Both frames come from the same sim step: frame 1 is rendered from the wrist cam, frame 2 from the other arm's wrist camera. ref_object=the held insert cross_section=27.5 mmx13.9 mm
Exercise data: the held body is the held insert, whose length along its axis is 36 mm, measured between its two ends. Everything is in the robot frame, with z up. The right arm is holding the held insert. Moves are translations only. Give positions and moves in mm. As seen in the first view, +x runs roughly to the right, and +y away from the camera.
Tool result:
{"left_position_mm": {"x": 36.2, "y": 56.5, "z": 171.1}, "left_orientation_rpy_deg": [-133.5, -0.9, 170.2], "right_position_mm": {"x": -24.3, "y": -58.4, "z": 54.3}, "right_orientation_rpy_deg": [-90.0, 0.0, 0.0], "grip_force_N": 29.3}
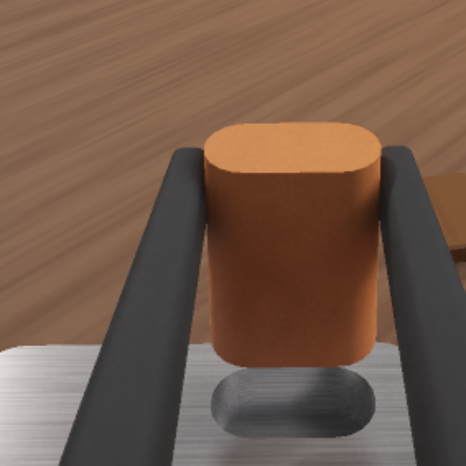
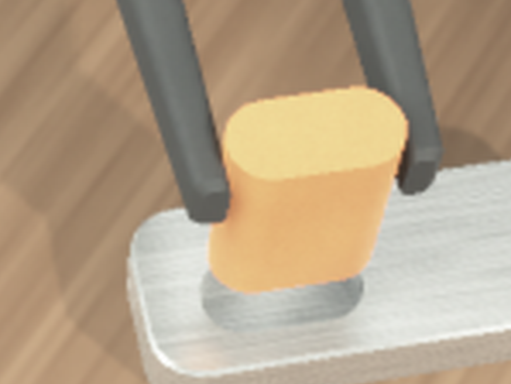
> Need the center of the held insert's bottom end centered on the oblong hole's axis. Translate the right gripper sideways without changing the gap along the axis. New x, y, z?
{"x": -24.4, "y": -58.4, "z": 54.3}

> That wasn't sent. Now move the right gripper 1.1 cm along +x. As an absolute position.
{"x": -13.3, "y": -58.4, "z": 54.3}
